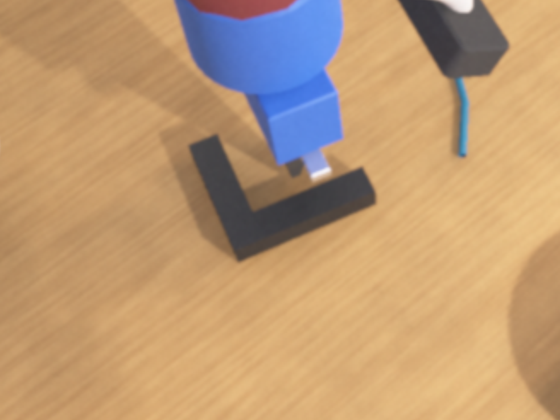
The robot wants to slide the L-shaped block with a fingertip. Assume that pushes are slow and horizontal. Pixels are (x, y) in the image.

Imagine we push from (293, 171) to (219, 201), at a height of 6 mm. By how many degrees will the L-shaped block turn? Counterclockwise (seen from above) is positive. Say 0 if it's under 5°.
7
